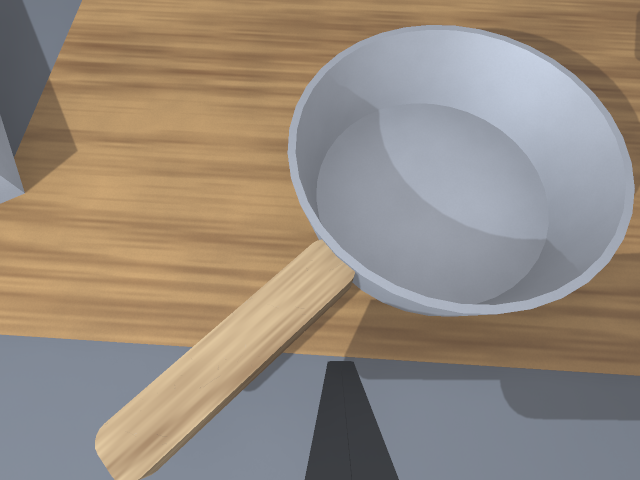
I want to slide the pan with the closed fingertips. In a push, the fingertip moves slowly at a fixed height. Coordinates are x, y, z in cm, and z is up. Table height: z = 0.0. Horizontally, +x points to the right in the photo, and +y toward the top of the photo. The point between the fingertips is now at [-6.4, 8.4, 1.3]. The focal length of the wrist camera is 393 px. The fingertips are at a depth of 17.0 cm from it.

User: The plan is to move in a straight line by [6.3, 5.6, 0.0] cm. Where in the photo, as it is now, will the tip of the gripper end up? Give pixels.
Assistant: [466, 245]

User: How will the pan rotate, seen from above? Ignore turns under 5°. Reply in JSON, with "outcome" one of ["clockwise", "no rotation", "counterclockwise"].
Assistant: {"outcome": "counterclockwise"}
